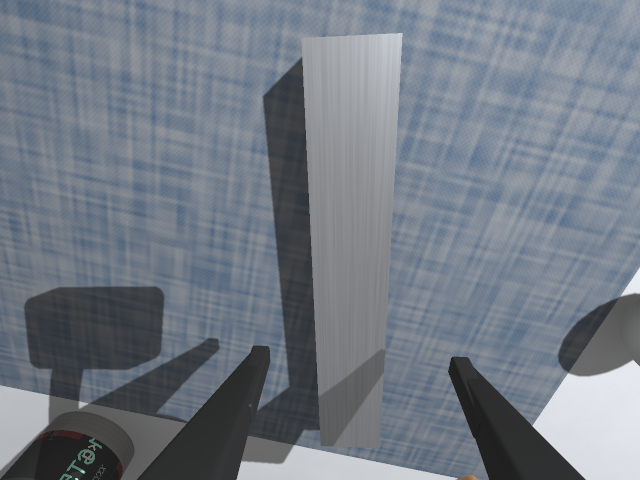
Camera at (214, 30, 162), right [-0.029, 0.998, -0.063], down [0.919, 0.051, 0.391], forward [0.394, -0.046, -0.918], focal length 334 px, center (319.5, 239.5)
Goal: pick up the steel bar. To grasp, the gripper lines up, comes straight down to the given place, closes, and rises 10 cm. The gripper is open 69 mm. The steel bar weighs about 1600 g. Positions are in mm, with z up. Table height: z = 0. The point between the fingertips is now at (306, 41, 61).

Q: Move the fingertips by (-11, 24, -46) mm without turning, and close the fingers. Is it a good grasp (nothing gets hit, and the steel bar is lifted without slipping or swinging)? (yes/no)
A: no

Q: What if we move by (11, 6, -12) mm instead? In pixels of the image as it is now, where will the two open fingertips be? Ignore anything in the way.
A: (290, 355) and (451, 364)

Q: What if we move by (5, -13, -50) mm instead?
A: (265, 293) and (394, 300)

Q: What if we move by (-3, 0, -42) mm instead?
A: (286, 291) and (425, 297)

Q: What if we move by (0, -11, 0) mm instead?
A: (242, 352) and (419, 362)

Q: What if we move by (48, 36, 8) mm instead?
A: (354, 461) and (522, 473)

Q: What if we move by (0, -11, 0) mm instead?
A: (241, 352) and (419, 362)
